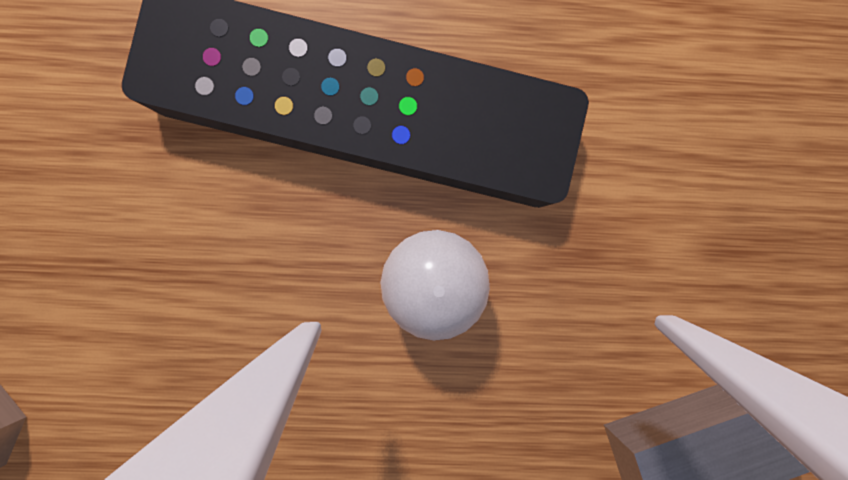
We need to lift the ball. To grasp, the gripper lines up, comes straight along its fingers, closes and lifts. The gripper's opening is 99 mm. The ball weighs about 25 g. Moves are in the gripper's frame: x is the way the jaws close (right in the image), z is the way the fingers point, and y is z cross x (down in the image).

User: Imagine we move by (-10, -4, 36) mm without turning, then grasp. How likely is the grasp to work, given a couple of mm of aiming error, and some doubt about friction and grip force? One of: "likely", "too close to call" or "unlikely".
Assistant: too close to call

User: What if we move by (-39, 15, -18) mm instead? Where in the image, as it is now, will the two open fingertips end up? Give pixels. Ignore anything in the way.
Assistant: (156, 422) and (540, 412)
